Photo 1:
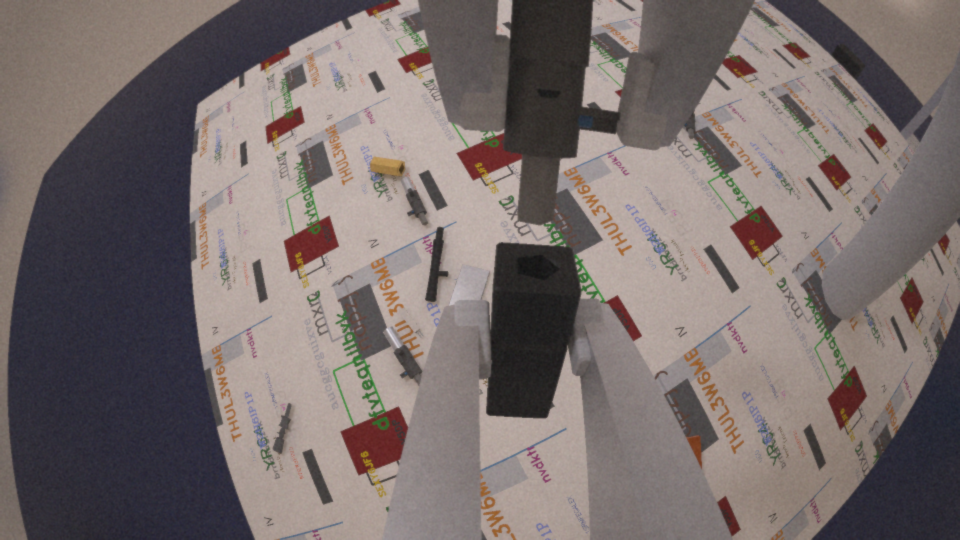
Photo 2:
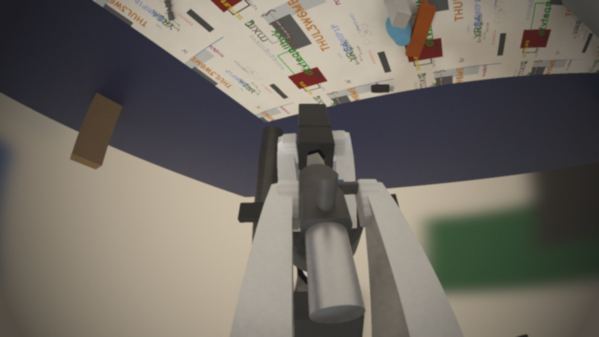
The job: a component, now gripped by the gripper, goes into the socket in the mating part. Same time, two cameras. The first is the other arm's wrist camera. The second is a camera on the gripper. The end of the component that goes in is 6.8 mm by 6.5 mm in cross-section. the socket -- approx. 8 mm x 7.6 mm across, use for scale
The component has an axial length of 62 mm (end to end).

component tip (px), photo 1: (533, 219)
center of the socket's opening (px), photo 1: (536, 265)
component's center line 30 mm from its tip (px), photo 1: (548, 47)
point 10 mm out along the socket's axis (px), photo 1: (542, 216)
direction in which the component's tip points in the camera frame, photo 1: [-0.05, 0.89, 0.45]
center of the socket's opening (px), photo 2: (316, 157)
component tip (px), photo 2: (314, 160)
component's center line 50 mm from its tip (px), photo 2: (330, 265)
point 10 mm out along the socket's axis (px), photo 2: (317, 172)
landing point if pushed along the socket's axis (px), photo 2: (313, 149)
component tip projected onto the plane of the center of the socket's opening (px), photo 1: (529, 252)

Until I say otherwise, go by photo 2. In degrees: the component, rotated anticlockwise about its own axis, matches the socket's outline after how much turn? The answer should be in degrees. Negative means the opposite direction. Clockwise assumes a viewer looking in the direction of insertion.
0.0

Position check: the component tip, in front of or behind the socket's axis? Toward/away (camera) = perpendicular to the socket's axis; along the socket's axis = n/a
in front

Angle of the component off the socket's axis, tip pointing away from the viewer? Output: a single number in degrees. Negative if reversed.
10.0

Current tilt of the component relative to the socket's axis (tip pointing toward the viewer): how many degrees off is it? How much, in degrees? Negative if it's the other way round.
-10.0
